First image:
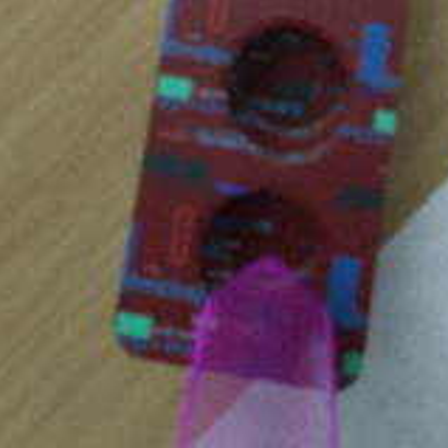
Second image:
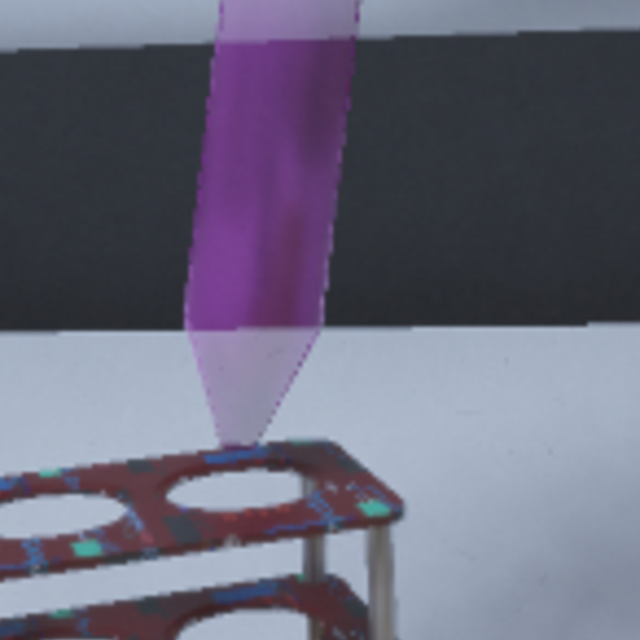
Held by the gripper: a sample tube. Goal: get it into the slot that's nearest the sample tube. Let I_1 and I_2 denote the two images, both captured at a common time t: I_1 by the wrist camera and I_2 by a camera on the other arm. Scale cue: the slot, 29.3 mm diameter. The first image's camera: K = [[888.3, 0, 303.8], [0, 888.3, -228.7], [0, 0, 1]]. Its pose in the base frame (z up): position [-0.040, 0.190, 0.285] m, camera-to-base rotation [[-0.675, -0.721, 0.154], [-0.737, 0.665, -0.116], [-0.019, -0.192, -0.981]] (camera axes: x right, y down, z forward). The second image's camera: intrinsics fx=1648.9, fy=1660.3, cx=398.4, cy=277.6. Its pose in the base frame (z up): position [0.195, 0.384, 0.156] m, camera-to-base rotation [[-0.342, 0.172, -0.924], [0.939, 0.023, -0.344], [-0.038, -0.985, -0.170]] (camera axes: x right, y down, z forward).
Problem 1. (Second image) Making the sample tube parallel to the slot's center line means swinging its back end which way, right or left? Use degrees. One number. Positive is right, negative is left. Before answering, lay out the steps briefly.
Leading end at [237, 447]
50 mm back along its center line: [268, 188]
If it were straight, that would be at [222, 188]
The difference has a component of 45.7 px right
At about 5.29 px/mm, that's 45.7 / 5.29 = 8.6 mm
Its back end leans asin(8.6 / 50) = 10° that way, so its leading end points left
Final answer: -10

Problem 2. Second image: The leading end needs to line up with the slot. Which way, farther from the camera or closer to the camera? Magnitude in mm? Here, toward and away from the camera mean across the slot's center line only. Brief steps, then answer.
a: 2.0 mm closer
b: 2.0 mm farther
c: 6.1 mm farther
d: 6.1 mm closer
The second image: leading end at [237, 447], slot at [242, 482]
The first image: leading end at [269, 270], slot at [262, 258]
Let g be the gap along the axis, d the offset away from the second image's camera, and s the offset to the right in the second image
s ≈ -0.6 mm
In the second image it looks 6.8 mm out along the axis: 0.96 g + 0.28 d = 6.8
In the first image it looks 2.1 mm across the axis (right is positive): 0.98 d - 0.17 s = 2.1
Solving: g = 6.5 mm, d = 2.0 mm
Final answer: a

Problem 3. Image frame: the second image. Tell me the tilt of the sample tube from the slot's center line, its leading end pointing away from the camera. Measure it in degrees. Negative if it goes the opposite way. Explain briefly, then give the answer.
If it were straight, the sample tube would be seen about 75° from end-on
It's seen about 80° from end-on
Its back end leans 80 - 75 = 5° farther from the camera, so its leading end points closer to the camera
Final answer: -5
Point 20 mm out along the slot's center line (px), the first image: [255, 292]
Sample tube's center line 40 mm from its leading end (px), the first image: [260, 397]
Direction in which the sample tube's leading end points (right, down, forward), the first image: [0.00, 0.00, 1.00]
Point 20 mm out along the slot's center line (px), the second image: [236, 380]
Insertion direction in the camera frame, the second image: [0.04, 0.98, 0.17]
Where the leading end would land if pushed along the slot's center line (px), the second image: [239, 479]
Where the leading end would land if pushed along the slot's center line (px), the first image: [271, 259]

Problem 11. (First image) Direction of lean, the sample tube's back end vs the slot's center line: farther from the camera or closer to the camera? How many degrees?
Farther, 11°

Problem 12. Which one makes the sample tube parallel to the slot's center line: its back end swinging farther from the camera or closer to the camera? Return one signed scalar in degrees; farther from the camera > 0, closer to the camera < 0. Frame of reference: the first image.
-11
